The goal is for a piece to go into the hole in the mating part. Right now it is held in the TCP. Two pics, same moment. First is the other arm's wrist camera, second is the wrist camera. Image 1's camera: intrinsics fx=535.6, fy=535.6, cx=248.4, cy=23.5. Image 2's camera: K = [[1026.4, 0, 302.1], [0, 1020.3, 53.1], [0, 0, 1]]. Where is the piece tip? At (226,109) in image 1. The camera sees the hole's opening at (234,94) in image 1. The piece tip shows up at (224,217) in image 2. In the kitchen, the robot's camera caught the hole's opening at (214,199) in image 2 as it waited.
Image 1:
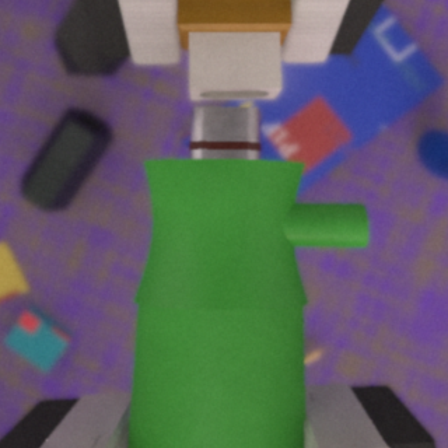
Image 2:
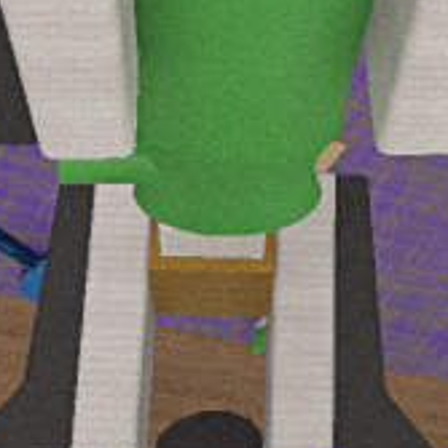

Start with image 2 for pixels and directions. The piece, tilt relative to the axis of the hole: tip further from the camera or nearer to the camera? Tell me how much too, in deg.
0°
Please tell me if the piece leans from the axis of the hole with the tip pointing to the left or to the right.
Left
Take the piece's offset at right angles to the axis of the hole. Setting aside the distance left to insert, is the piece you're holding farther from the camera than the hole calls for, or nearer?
Nearer
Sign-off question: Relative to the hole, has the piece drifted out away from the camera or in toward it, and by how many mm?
In toward the camera, 3.4 mm
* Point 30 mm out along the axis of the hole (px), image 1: (240,350)
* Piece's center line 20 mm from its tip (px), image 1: (221,283)
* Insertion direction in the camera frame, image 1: [-0.03, -0.95, 0.32]
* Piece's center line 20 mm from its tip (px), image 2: (236,127)
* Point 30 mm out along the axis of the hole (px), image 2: (216,52)
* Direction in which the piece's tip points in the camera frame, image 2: [-0.12, 0.56, 0.82]
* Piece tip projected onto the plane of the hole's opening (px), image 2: (224,227)
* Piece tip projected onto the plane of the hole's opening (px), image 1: (225,89)
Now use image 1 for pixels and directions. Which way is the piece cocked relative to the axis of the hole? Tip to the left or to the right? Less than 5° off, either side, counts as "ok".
ok
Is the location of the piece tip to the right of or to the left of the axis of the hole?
Left
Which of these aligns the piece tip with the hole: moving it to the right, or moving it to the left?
Right
